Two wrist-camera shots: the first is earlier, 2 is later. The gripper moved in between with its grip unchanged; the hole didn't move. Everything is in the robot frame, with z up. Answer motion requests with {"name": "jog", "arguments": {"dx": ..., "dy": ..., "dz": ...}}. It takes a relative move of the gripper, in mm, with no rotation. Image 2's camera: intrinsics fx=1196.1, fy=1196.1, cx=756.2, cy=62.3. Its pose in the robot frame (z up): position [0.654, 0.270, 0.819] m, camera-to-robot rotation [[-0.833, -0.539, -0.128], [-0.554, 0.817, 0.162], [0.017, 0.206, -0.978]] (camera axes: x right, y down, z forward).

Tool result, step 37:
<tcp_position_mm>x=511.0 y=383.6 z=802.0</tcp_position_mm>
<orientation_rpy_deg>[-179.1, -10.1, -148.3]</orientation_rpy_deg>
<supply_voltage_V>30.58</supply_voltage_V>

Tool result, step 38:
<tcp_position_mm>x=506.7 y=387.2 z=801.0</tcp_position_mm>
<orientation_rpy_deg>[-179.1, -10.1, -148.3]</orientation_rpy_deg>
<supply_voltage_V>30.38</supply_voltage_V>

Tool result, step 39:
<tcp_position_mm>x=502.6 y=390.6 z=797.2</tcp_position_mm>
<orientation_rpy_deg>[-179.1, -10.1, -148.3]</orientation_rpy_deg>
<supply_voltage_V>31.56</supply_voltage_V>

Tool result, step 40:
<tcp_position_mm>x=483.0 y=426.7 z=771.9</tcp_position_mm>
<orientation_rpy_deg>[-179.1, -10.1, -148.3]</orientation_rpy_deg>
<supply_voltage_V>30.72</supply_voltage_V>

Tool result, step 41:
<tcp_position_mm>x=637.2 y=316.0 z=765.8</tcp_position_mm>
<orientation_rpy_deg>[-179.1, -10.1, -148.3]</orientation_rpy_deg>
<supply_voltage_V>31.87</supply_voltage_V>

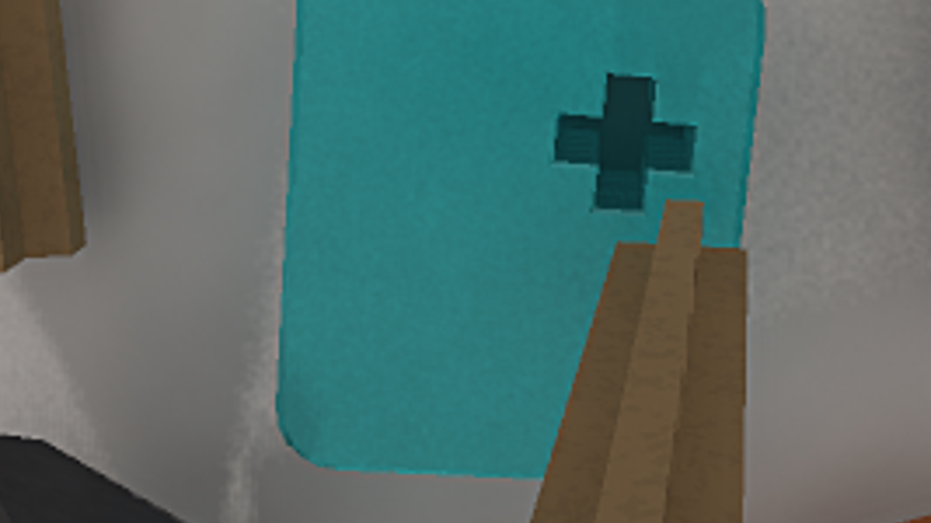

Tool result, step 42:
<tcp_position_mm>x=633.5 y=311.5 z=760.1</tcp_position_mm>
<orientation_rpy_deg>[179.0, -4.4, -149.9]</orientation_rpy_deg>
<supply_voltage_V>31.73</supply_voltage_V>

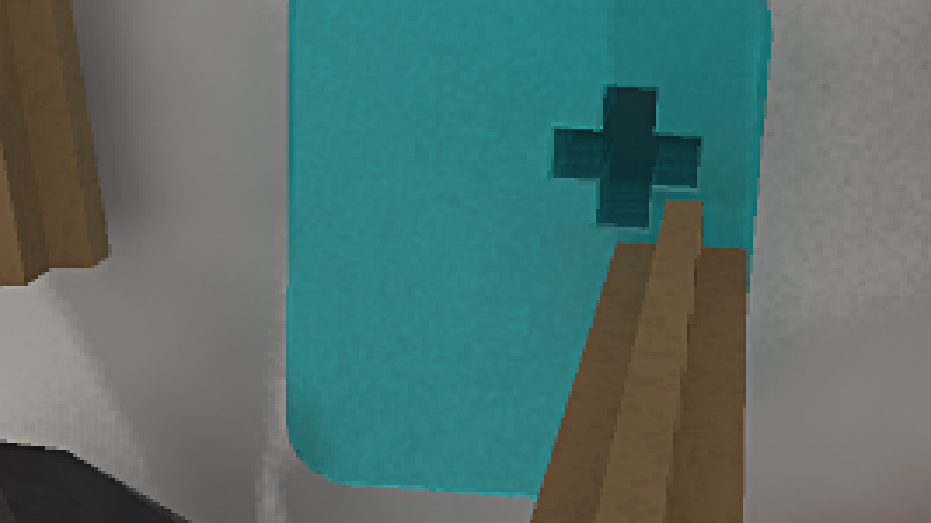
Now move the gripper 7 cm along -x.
{"name": "jog", "arguments": {"dx": -70.0, "dy": 0.0, "dz": 0.0}}
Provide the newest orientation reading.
[179.0, -4.4, -149.9]
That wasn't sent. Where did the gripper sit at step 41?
x=637.2 y=316.0 z=765.8
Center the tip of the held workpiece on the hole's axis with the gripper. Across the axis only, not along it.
{"name": "jog", "arguments": {"dx": 10.3, "dy": -5.2, "dz": 0.0}}
